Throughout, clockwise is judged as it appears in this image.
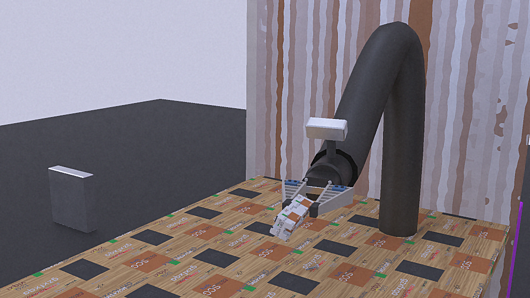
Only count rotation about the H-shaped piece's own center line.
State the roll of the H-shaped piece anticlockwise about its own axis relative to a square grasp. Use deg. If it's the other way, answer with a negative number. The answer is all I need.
-21
